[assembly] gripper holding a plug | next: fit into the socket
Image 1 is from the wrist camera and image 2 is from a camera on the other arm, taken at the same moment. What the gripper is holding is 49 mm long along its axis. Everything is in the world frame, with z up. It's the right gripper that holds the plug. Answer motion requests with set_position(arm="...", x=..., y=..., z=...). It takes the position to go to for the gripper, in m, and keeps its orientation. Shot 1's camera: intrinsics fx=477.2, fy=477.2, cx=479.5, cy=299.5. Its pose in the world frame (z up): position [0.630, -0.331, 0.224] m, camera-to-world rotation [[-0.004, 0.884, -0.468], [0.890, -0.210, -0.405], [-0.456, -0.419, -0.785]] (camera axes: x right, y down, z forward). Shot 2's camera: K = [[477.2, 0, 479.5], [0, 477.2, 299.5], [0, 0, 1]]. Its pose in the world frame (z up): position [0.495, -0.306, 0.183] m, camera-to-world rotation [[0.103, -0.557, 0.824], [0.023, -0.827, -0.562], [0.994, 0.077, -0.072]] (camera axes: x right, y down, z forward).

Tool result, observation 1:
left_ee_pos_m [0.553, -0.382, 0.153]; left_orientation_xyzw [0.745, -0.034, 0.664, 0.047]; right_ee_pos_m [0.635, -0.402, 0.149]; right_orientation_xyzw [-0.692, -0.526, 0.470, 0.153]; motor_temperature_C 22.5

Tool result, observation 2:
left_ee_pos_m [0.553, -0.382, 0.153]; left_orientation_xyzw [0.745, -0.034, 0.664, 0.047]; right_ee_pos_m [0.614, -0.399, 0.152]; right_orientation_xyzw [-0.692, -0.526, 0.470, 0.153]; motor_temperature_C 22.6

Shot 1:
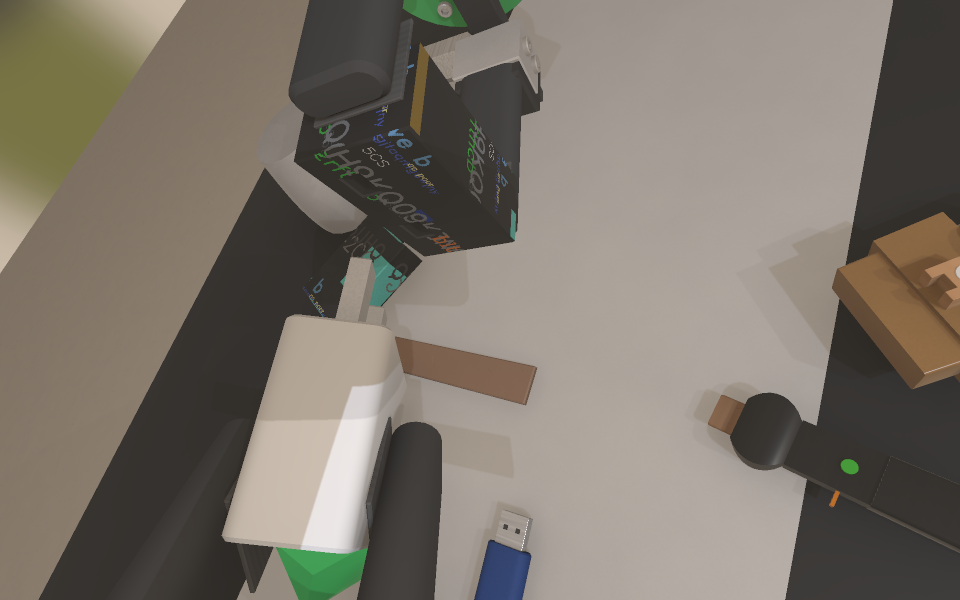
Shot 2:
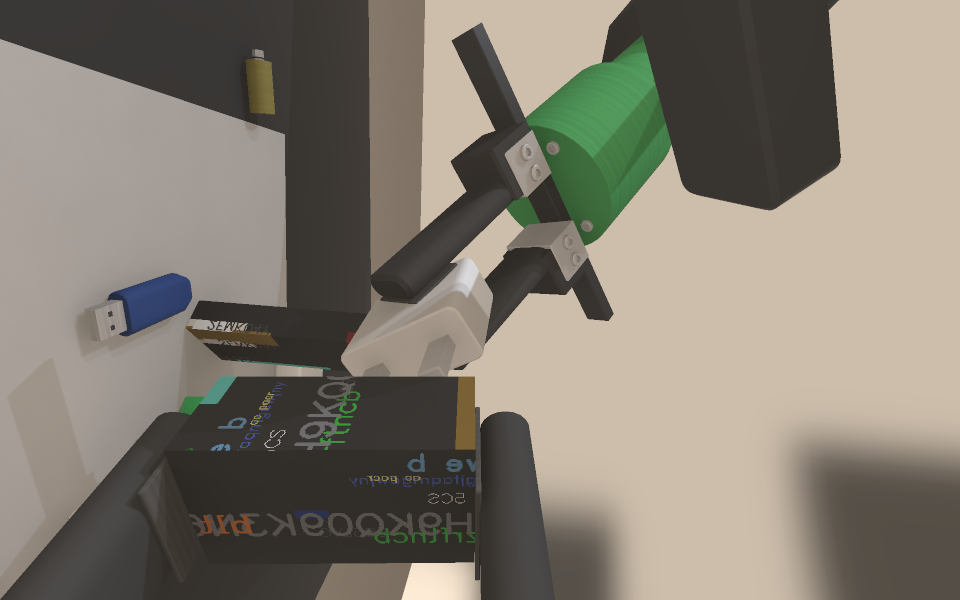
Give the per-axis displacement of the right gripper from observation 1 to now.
[-0.021, 0.003, 0.003]

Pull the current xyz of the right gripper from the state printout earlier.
[0.614, -0.399, 0.152]

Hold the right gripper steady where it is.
set_position(arm="right", x=0.614, y=-0.399, z=0.152)

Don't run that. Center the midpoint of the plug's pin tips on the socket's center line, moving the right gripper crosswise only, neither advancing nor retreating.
set_position(arm="right", x=0.614, y=-0.399, z=0.149)
